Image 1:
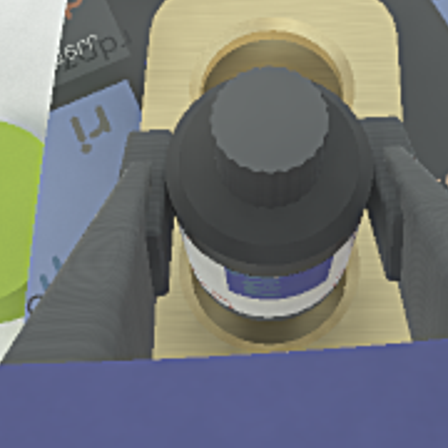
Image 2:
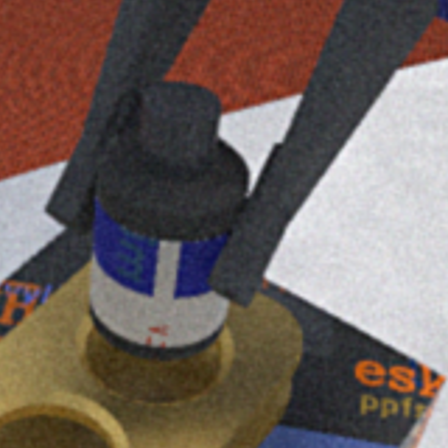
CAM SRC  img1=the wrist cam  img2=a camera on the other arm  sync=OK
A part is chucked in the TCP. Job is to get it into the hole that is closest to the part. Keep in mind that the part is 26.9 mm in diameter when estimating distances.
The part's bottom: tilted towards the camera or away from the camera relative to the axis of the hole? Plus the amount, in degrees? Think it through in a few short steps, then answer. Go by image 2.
Bottom at (156, 318)
50 mm back along its center line: (181, 106)
If it were straight, that would be at (177, 111)
The difference has a component of 5.4 px away from the camera
At about 3.32 px/mm, that's 5.4 / 3.32 = 1.6 mm
Its tail end leans asin(1.6 / 50) = 2° that way, so its bottom points towards the camera
So: 2° towards
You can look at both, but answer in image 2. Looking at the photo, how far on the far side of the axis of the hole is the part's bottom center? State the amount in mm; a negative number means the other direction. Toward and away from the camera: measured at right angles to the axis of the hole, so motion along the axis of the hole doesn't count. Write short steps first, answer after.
Image 2: bottom at (156, 318), hole at (155, 344)
Image 1: bottom at (268, 246), hole at (269, 264)
Let g be the gap along the axis, d the offset away from image 2's camera, and s the offset to the right in image 2
s ≈ -0.3 mm
In image 2 it looks 5.1 mm out along the axis: 0.68 g + 0.73 d = 5.1
In image 1 it looks 3.1 mm out along the axis: 0.3 g - 0.83 d - 0.47 s = 3.1
Solving: g = 8.2 mm, d = -0.6 mm
So: -0.6
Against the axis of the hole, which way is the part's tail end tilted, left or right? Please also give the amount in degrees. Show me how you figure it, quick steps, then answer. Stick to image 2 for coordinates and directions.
Bottom at (156, 318)
50 mm back along its center line: (181, 106)
If it were straight, that would be at (177, 111)
The difference has a component of 4.1 px right
At about 6.0 px/mm, that's 4.1 / 6.0 = 0.7 mm
Its tail end leans asin(0.7 / 50) = 1° that way, so its bottom points left
So: 1° right
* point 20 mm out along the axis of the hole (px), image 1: (269, 226)
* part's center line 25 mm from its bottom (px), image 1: (269, 196)
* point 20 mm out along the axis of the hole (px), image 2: (162, 273)
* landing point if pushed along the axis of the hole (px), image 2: (153, 346)
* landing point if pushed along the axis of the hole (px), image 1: (268, 260)
